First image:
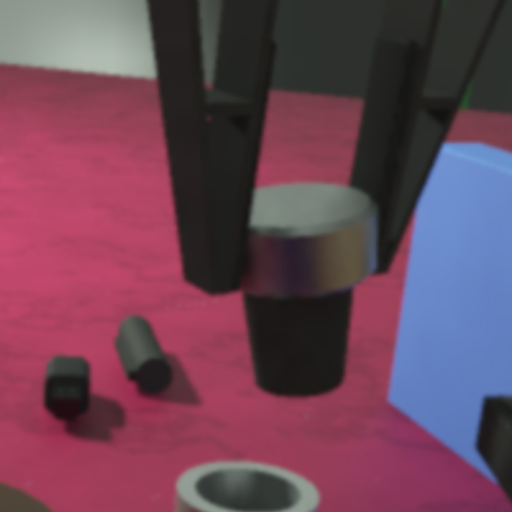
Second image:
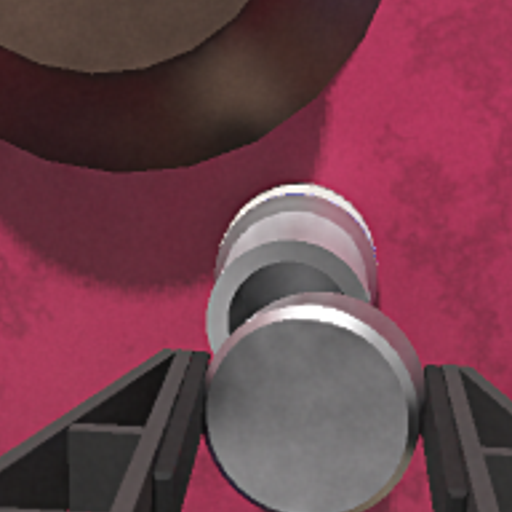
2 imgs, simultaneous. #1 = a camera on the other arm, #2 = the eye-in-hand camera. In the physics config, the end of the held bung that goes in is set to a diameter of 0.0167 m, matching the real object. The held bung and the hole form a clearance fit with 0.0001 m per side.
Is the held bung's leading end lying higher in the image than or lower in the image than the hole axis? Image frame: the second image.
lower

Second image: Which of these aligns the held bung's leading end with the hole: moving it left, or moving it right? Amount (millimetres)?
7.9 mm left

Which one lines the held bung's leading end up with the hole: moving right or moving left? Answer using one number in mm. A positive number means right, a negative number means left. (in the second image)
-7.9

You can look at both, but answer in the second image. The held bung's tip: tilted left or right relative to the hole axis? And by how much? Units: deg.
9° right

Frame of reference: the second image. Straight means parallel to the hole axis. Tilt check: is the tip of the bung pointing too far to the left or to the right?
right
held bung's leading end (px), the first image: (299, 378)
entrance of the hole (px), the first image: (247, 490)
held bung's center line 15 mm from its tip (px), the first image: (297, 288)
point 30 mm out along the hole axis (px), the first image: (266, 308)
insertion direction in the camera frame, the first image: [-0.05, 0.92, 0.40]
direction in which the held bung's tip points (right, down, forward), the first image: [0.09, 0.88, 0.47]
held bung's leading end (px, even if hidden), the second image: (347, 359)
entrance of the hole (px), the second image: (289, 323)
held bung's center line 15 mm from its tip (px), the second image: (327, 389)
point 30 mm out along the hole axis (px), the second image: (279, 379)
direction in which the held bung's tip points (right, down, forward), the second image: [0.18, -0.29, 0.94]
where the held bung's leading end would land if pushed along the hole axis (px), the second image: (346, 328)
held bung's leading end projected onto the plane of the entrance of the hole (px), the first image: (287, 481)

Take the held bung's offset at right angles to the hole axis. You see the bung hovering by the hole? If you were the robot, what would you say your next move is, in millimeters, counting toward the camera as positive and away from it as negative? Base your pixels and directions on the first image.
+5.1 mm

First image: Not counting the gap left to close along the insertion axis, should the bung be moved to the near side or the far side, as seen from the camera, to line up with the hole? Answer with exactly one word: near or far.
near

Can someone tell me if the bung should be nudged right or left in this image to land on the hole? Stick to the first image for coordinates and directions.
It should be nudged left.

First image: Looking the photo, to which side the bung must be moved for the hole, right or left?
Left
